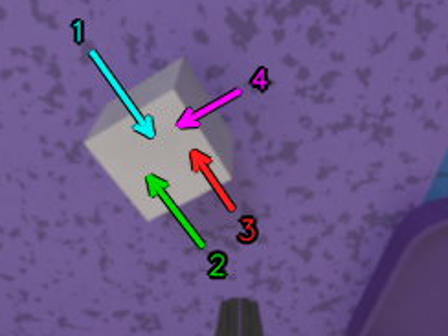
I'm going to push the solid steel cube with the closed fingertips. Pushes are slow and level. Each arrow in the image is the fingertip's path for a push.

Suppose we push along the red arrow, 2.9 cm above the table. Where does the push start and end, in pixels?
From (231, 208) to (193, 152)

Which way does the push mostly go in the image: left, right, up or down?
up

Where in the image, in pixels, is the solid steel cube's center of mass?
(165, 139)

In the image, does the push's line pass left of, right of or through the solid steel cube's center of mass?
Right of it

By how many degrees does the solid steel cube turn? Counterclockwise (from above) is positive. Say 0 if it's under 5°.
13
